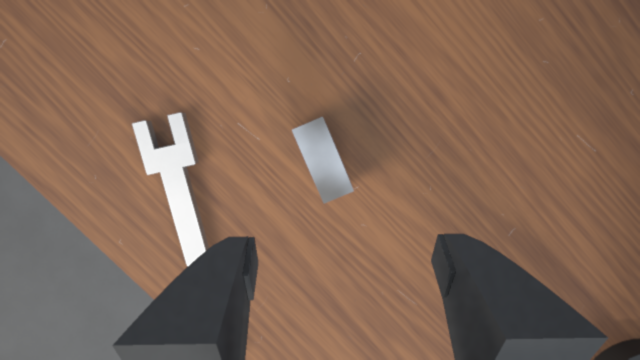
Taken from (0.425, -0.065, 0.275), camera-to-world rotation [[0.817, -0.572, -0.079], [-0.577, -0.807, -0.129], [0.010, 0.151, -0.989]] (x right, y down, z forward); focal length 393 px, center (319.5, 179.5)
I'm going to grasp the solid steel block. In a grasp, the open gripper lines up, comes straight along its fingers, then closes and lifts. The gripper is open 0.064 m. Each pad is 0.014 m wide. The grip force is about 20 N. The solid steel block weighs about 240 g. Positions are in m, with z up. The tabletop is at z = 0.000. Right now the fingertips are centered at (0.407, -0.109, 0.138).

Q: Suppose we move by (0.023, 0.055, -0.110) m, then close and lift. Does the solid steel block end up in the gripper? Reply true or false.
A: false
